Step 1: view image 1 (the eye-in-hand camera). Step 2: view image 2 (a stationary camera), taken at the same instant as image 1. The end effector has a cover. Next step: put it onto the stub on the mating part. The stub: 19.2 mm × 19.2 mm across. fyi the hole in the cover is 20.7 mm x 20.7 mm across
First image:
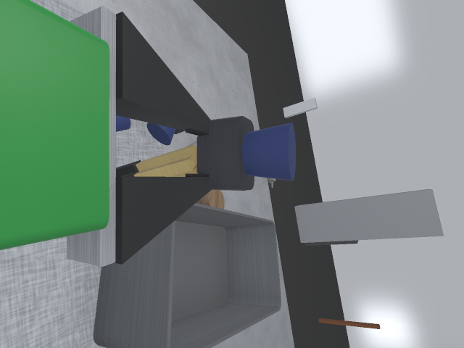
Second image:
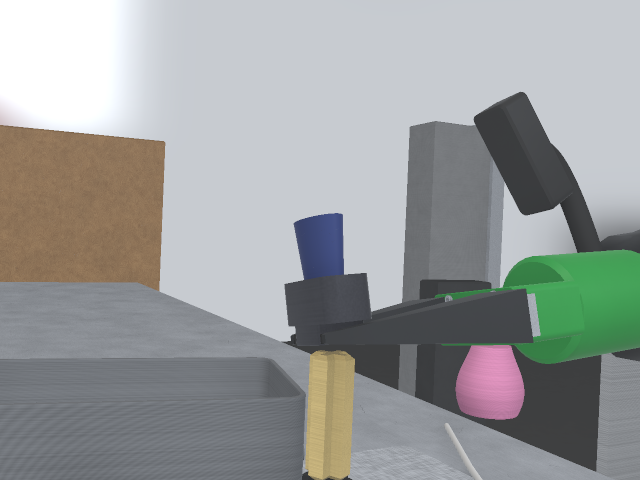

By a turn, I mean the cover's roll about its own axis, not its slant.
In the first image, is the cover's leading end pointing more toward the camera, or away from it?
away
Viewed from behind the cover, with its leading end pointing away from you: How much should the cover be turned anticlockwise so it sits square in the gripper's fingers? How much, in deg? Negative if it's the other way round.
0
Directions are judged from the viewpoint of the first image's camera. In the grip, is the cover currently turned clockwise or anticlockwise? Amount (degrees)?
0°
